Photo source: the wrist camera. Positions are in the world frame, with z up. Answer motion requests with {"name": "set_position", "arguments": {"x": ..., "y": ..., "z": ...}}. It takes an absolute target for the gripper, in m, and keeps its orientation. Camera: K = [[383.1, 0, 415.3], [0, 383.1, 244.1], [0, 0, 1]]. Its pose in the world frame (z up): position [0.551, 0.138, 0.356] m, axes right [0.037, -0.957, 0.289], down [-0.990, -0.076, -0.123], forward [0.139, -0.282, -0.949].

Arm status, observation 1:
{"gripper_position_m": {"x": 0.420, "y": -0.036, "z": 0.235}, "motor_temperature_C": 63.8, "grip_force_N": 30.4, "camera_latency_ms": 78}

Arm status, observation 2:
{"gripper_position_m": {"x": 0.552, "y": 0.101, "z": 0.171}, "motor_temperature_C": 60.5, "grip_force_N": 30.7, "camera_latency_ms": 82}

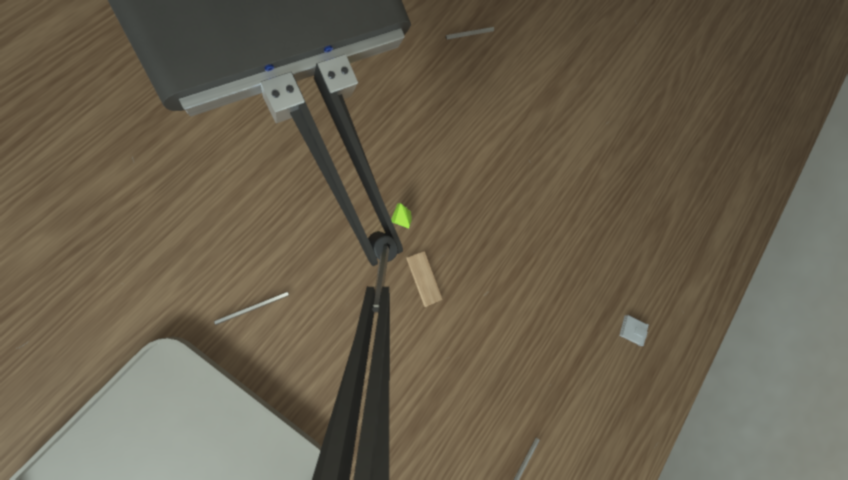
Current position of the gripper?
{"x": 0.552, "y": 0.101, "z": 0.171}
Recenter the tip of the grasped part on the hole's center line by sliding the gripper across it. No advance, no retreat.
{"name": "set_position", "arguments": {"x": 0.553, "y": 0.100, "z": 0.171}}
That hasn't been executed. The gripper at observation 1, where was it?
{"x": 0.420, "y": -0.036, "z": 0.235}
